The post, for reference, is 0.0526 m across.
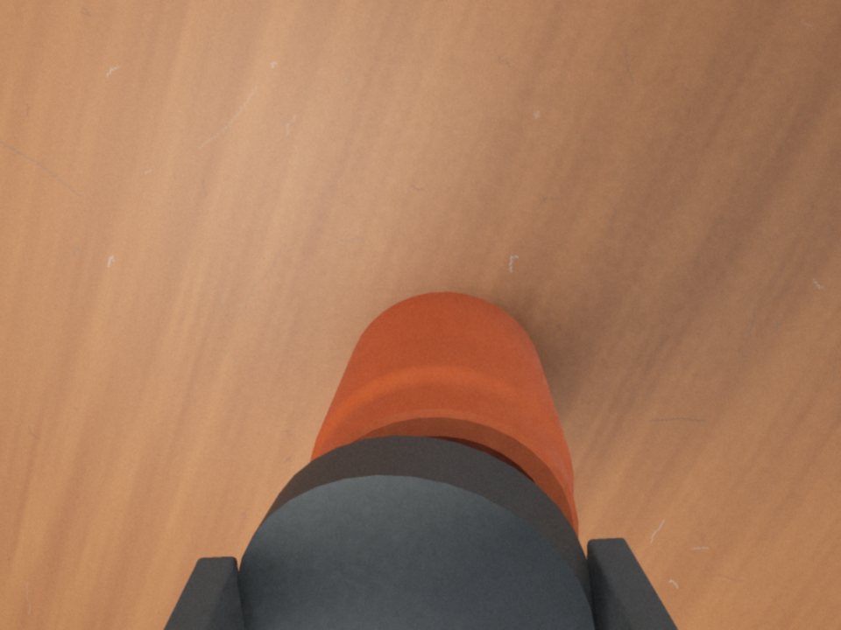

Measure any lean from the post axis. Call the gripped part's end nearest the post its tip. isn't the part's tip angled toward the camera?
yes
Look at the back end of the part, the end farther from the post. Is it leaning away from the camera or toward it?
Away
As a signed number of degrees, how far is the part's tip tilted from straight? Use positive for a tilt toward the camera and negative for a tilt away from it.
+3°
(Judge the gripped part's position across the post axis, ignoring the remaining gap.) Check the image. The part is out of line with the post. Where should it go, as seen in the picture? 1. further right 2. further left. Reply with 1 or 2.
1
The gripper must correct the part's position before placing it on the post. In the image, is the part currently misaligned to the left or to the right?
To the left
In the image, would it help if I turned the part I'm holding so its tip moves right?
No
